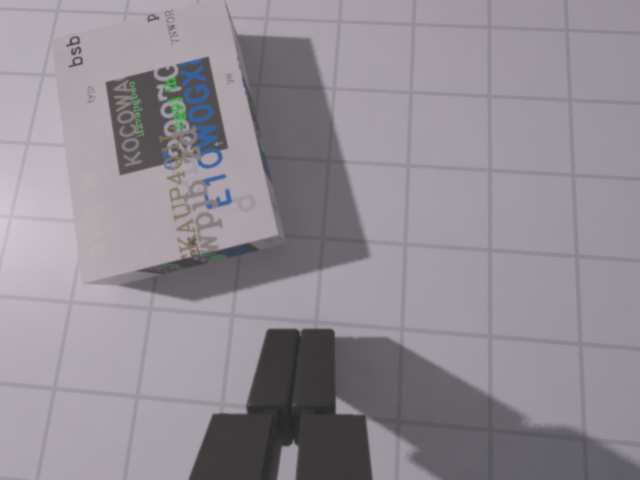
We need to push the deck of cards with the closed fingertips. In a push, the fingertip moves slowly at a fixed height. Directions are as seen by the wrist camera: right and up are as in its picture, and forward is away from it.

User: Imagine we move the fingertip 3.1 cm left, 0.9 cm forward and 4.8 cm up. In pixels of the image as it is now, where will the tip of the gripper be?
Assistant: [209, 195]

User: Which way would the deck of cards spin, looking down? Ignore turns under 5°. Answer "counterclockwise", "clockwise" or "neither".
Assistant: neither
